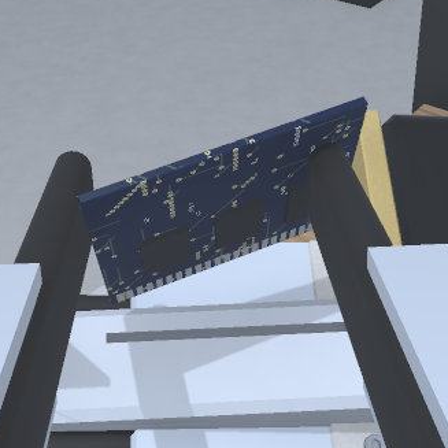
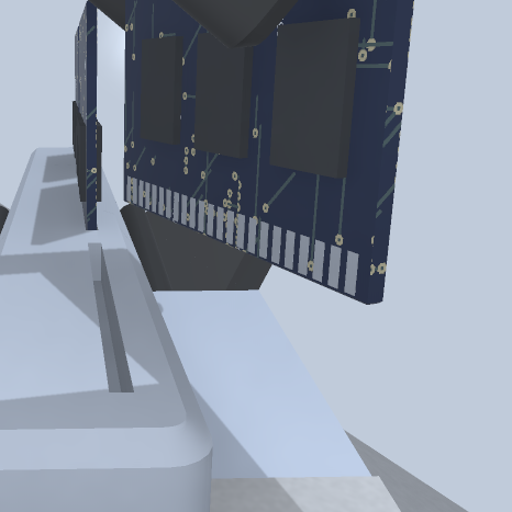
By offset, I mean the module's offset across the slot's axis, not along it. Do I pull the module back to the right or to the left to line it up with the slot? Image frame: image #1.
right

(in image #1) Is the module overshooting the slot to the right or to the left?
left

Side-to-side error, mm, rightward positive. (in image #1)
-0.8 mm

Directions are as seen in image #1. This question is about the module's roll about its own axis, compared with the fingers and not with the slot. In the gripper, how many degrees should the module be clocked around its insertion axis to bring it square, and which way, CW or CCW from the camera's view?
19° CW

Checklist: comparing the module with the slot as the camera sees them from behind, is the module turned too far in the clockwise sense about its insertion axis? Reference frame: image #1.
No

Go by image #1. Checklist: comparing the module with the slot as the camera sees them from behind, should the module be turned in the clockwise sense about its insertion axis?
Yes

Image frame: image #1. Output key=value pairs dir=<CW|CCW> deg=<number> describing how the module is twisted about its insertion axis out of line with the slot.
dir=CCW deg=19

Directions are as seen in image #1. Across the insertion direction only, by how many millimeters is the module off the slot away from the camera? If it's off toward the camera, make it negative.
+12.8 mm

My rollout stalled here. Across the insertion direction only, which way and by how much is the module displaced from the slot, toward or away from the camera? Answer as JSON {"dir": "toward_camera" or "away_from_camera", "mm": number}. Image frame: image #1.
{"dir": "away_from_camera", "mm": 12.8}

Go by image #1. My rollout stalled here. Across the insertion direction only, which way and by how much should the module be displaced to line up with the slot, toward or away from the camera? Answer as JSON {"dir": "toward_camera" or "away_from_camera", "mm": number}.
{"dir": "toward_camera", "mm": 12.8}
